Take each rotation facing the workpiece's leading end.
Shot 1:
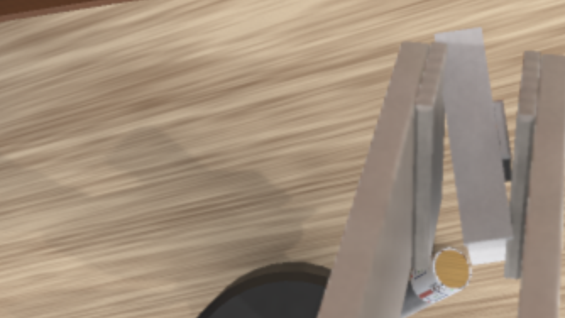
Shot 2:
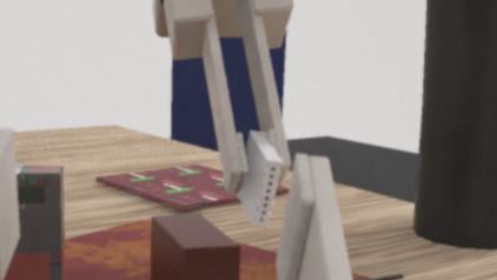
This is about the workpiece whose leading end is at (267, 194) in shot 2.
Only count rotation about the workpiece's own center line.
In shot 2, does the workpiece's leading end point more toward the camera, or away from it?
toward
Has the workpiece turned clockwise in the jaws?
yes
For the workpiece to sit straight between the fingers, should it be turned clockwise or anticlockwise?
anticlockwise
